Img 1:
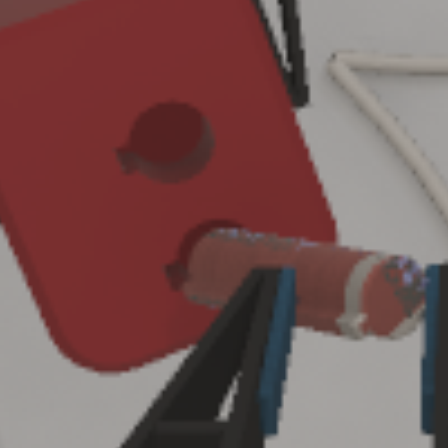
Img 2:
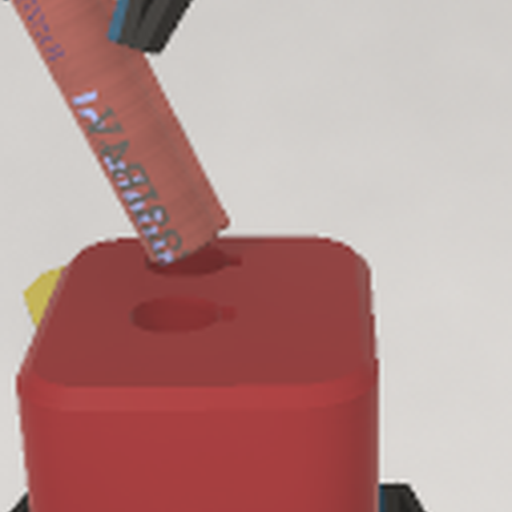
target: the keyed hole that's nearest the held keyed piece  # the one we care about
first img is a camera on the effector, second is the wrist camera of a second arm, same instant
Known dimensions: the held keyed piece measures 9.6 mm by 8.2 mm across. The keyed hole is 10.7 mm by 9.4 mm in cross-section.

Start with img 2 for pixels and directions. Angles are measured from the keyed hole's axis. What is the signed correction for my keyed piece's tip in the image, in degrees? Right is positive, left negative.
-24°
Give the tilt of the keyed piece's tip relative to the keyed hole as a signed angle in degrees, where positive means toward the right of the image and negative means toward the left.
+24°
